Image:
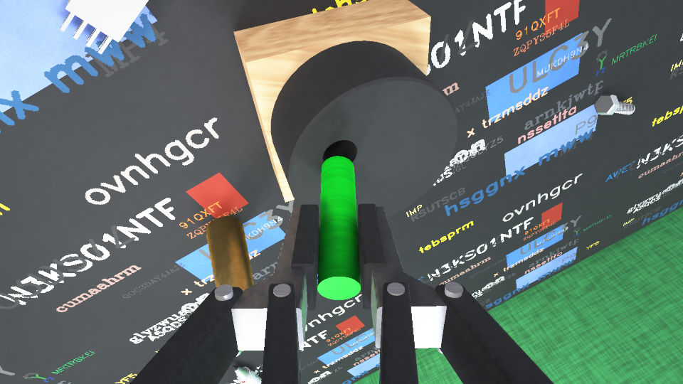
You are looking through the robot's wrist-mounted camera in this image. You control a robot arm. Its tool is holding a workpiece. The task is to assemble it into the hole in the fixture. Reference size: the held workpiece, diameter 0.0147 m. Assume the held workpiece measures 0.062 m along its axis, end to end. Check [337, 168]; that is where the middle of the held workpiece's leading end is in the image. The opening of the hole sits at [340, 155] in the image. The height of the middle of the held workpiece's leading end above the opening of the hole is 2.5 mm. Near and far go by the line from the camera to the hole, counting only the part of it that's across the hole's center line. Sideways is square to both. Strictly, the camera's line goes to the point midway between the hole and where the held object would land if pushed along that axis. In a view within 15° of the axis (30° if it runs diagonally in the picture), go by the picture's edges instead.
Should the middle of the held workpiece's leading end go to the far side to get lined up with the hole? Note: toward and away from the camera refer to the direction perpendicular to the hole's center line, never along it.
no
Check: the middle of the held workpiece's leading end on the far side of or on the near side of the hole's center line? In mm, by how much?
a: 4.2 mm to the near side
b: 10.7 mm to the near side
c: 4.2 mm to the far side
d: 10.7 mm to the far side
c
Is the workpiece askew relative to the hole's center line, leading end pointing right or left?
right
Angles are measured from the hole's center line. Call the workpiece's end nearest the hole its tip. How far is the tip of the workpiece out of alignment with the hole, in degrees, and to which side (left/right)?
17.7 degrees, right
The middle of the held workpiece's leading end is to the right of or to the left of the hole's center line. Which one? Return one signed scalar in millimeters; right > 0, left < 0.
-3.8
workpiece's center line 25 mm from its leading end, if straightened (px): [358, 206]
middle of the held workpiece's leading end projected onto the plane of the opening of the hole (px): [336, 165]
